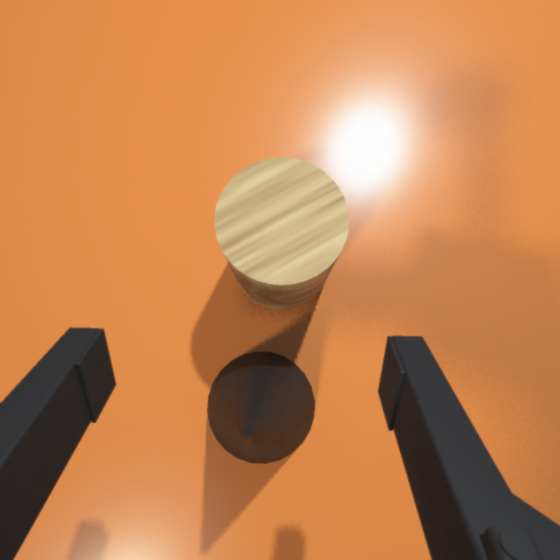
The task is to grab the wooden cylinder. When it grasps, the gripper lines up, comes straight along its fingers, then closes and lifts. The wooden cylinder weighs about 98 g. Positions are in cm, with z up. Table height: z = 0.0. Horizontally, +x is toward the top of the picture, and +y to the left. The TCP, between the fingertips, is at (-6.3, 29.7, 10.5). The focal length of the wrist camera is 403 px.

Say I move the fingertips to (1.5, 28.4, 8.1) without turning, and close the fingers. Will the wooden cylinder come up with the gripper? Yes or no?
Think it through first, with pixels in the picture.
Open fingertips: (188, 157) and (390, 162)
Their height above the table: 8.1 cm
Way in: clear.
Between the pads: nothing. They close 0.7 cm short of it.
Answer: No
